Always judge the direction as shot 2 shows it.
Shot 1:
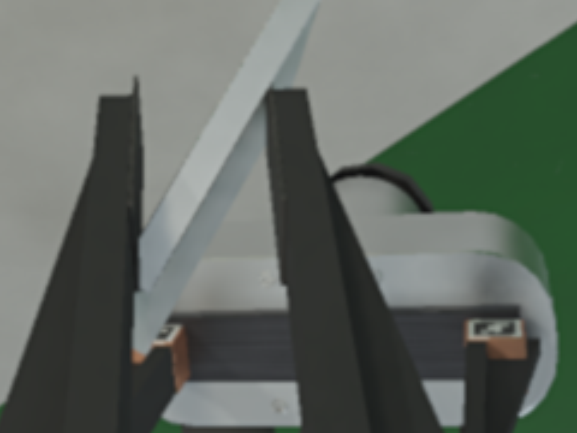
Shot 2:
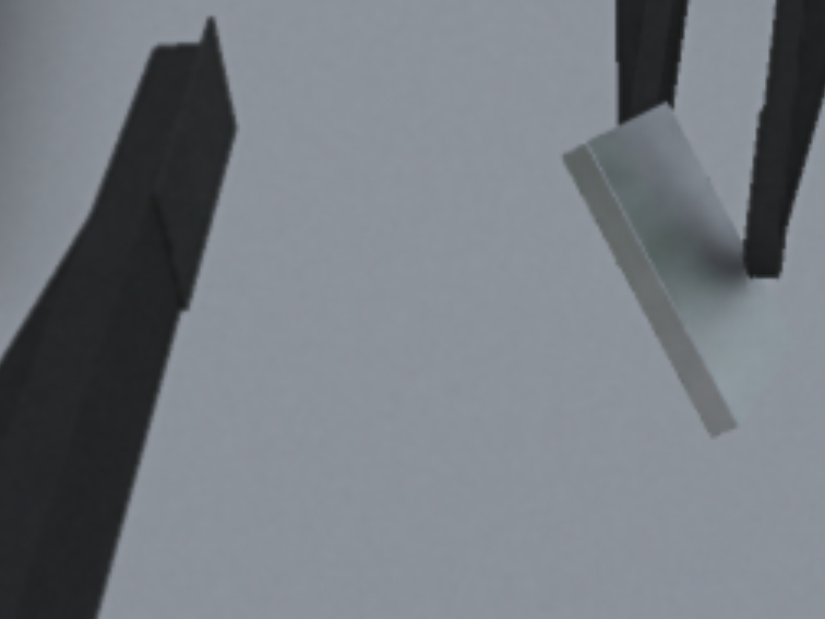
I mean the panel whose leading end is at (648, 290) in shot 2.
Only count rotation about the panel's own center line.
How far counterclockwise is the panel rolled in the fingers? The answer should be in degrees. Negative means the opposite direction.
31
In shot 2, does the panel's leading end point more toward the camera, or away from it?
toward
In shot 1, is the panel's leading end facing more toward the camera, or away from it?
away
